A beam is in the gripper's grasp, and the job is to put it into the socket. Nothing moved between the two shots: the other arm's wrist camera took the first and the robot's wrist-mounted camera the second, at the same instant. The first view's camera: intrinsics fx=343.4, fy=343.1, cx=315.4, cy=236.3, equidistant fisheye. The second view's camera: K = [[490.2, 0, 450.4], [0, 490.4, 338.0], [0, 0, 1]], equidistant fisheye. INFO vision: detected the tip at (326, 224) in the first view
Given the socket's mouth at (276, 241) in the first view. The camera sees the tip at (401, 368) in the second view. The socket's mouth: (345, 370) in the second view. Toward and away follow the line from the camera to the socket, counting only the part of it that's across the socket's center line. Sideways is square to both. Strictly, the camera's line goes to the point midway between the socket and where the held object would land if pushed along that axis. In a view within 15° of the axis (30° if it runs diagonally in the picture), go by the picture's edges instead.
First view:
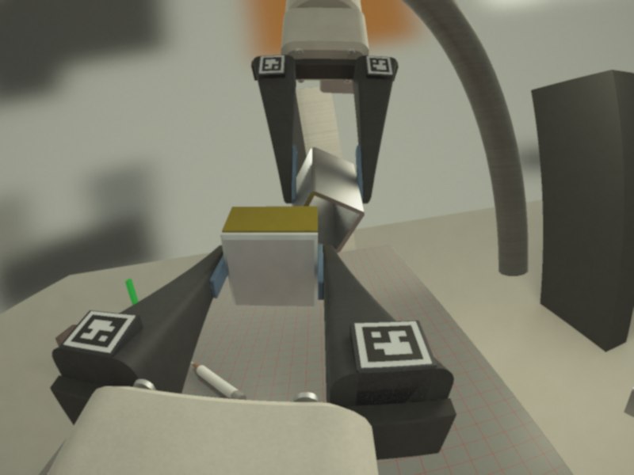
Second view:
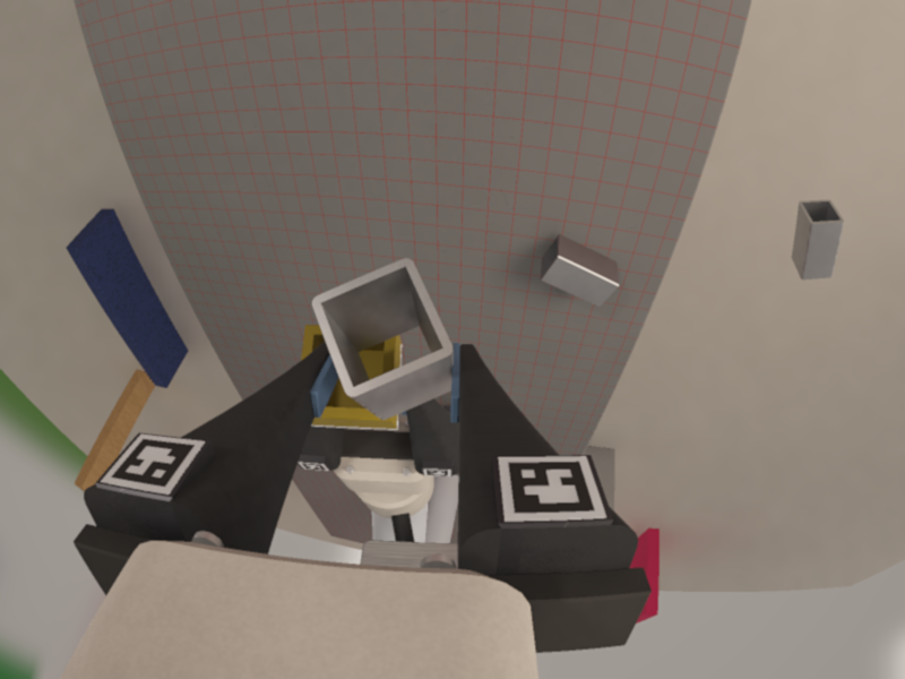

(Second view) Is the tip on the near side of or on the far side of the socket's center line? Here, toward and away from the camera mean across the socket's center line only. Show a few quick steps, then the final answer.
The second view: tip at (401, 368), socket at (345, 370)
The first view: tip at (326, 224), socket at (276, 241)
Let g be the gap along the axis, d the offset away from the second view's camera, and s the offset to the right in the second view
s ≈ 19.3 mm
In the second view it looks -12.0 mm out along the axis: 0.34 g + 0.93 d - 0.13 s = -12.0
In the first view it looks 13.0 mm out along the axis: 0.57 g - 0.77 d - 0.29 s = 13.0
Solving: g = 12.6 mm, d = -14.8 mm
So: Near side

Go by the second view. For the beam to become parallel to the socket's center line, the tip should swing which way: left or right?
Left

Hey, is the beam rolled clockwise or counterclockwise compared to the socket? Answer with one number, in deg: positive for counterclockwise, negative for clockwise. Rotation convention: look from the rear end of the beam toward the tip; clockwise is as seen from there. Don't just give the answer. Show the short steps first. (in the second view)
Across its tip, its midline runs from (364, 385) to (438, 352)
Matched to the socket, that would run from (362, 367) to (441, 369)
So it's rolled about 25° counterclockwise
So: +25

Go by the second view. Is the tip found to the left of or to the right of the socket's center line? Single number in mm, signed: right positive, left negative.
+19.3

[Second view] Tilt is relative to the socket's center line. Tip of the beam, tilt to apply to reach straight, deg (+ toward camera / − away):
3°

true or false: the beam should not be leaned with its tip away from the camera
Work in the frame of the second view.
true

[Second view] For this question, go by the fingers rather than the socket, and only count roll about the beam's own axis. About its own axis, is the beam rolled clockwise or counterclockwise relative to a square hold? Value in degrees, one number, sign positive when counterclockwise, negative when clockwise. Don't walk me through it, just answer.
+25
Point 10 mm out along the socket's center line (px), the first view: (278, 230)
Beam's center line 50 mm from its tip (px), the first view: (324, 178)
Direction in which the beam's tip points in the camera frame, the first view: [0.00, 0.61, -0.80]
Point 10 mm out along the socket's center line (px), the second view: (340, 363)
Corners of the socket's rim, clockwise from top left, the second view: (313, 334), (385, 335), (380, 409), (306, 405)
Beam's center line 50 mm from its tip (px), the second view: (382, 331)
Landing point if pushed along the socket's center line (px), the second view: (404, 377)
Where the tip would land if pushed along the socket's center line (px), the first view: (327, 237)

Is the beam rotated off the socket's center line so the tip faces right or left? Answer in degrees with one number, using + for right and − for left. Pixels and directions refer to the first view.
+1

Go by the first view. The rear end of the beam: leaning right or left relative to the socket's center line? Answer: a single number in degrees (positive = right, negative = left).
-1
